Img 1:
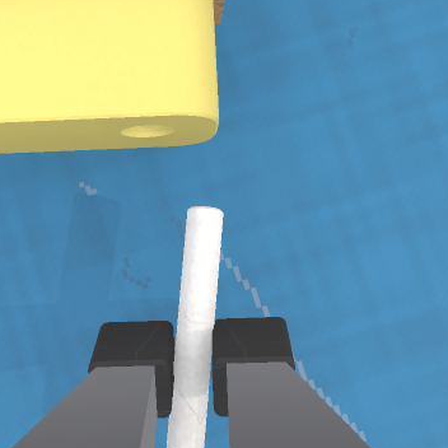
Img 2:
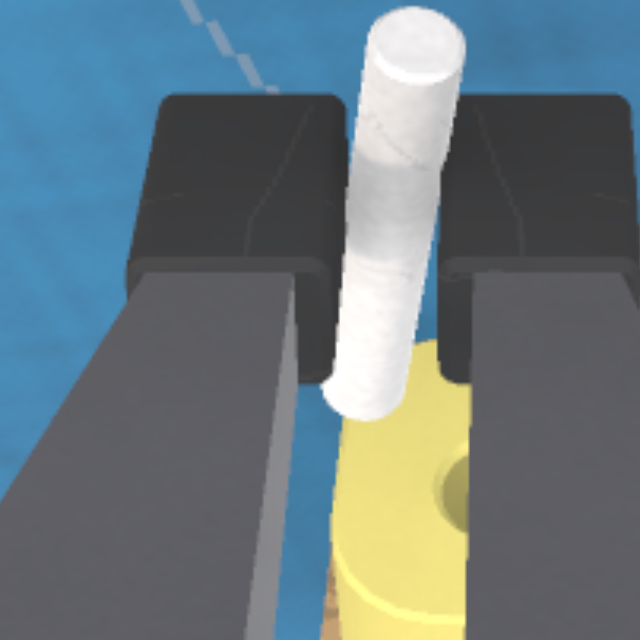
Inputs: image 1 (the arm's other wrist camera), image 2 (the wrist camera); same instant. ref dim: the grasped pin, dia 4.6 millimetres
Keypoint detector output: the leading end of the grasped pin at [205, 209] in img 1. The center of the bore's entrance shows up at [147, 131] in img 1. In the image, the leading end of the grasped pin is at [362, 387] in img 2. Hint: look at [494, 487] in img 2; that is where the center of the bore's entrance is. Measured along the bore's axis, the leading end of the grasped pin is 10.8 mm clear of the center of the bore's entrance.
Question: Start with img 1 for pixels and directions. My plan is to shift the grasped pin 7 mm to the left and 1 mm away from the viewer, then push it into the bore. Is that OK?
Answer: No. Tilt the grasped pin's back end 8 degrees to the right and 3 degrees away from the viewer, pivoting on its leading end. Then make that move, and slide it straight in.
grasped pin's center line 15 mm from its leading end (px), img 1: [195, 325]
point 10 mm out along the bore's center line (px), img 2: [491, 389]
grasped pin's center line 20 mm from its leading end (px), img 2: [395, 177]
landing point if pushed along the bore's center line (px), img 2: [371, 493]
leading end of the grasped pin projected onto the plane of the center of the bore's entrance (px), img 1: [201, 127]
